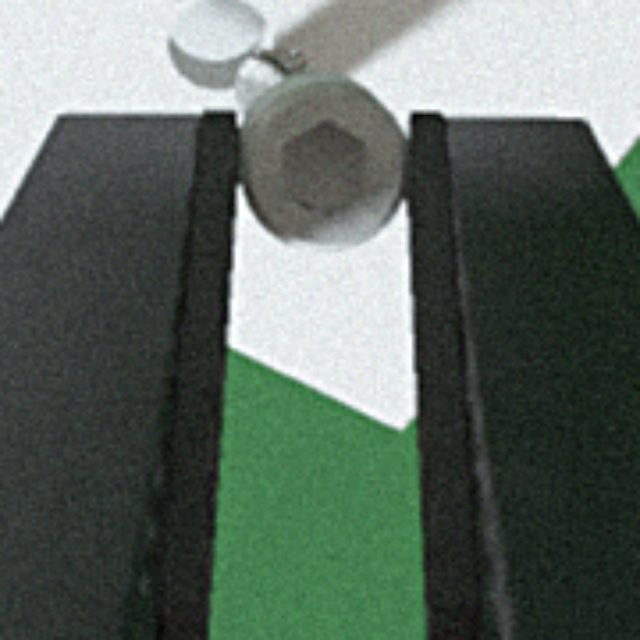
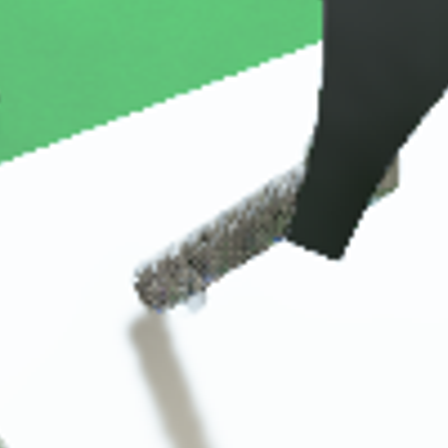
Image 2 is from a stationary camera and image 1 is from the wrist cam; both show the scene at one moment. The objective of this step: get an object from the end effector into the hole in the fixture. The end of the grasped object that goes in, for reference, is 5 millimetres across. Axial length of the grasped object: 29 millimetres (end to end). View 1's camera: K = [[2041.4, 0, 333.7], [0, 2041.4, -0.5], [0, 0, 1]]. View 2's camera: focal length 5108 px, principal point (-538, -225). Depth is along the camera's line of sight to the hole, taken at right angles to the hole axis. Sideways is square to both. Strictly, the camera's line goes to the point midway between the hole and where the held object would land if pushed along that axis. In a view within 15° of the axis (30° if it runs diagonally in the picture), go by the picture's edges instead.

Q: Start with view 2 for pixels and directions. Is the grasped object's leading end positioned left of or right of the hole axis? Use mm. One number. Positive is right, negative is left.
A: -1.8

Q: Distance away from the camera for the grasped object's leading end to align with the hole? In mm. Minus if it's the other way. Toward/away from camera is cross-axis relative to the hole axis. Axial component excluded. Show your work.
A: View 2: leading end at (151, 288), hole at (174, 288)
View 1: leading end at (276, 88), hole at (220, 44)
Let g be the gap along the axis, d the offset away from view 2's camera, and s the offset to the right in view 2
s ≈ -1.8 mm
In view 2 it looks -1.0 mm out along the axis: 0.69 g + 0.72 d = -1.0
In view 1 it looks 2.9 mm across the axis (right is positive): -0.98 d + 0.17 s = 2.9
Solving: g = 2.0 mm, d = -3.3 mm
Final answer: 3.3

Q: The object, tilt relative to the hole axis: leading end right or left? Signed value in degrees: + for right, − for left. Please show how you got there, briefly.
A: Leading end at (151, 288)
10 mm back along its center line: (225, 241)
If it were straight, that would be at (191, 218)
The difference has a component of 42.0 px right
At about 11.8 px/mm, that's 42.0 / 11.8 = 3.6 mm
Its tail end leans asin(3.6 / 10) = 21° that way, so its leading end points left
Final answer: -21

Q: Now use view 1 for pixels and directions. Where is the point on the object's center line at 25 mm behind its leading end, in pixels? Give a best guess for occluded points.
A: (318, 156)

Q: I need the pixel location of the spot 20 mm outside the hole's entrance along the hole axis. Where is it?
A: (243, 226)

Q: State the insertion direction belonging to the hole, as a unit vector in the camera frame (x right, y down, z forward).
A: [-0.11, -0.43, 0.90]

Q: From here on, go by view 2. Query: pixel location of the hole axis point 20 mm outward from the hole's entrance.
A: (255, 147)

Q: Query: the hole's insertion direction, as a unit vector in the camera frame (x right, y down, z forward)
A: [-0.25, 0.67, 0.70]

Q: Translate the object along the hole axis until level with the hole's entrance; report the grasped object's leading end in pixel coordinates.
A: (143, 302)

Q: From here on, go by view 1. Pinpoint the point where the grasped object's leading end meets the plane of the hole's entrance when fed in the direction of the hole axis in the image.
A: (273, 72)

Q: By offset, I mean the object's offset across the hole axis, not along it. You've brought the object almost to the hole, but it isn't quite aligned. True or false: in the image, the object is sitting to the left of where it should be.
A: False

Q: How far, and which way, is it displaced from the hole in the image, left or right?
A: 2.8 mm right
